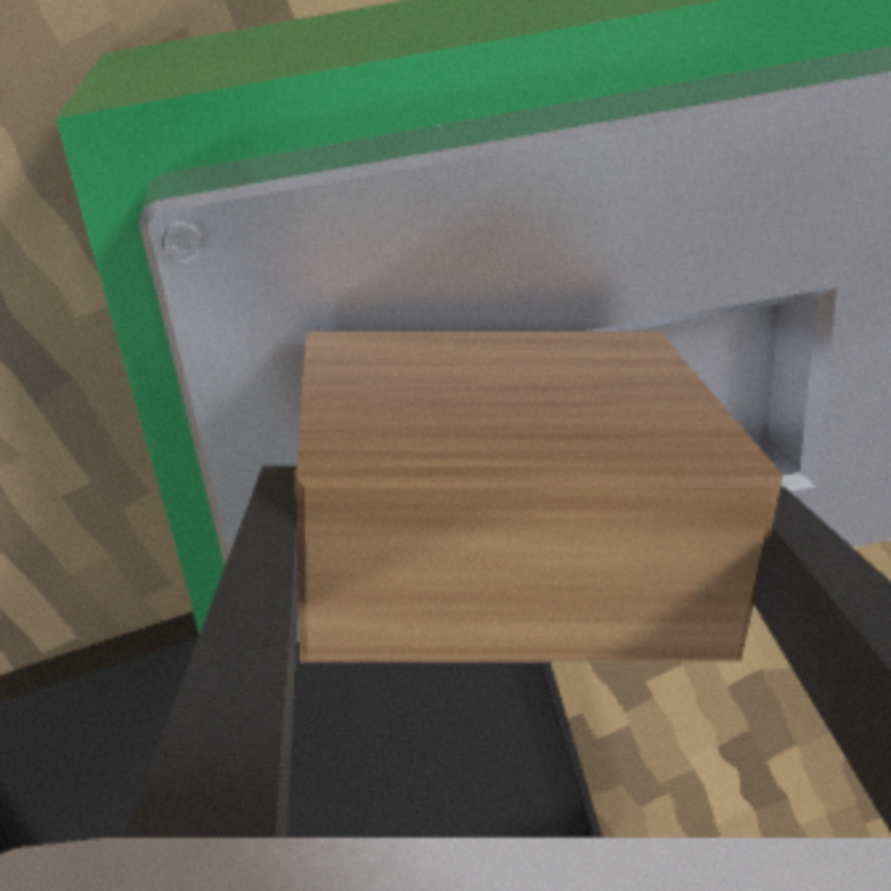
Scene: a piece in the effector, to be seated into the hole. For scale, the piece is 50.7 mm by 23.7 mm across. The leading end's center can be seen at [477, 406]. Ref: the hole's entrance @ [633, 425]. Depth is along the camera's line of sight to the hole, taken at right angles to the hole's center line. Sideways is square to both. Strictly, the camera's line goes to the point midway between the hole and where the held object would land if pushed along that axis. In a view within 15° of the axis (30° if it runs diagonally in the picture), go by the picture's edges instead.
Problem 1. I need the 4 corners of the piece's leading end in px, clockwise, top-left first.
[312, 335], [650, 335], [630, 471], [314, 471]
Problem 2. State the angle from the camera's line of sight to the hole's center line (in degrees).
33
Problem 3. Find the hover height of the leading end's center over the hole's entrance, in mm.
7.1
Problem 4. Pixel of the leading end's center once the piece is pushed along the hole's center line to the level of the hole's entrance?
[468, 386]
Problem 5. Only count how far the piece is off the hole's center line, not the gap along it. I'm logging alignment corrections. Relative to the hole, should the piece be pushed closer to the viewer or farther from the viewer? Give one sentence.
It should be pushed farther from the viewer.
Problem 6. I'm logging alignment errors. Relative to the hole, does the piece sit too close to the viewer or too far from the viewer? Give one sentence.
It sits too close to the viewer.
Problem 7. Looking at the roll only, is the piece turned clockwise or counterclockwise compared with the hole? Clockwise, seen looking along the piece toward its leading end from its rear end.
clockwise
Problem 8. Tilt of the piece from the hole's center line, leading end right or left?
right
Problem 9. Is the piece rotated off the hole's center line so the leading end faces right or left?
right
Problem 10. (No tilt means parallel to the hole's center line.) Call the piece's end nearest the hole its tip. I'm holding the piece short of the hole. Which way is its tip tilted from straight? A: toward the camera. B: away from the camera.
B
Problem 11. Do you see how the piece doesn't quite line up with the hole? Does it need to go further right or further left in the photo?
It needs to go further right.
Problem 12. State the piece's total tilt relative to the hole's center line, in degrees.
6
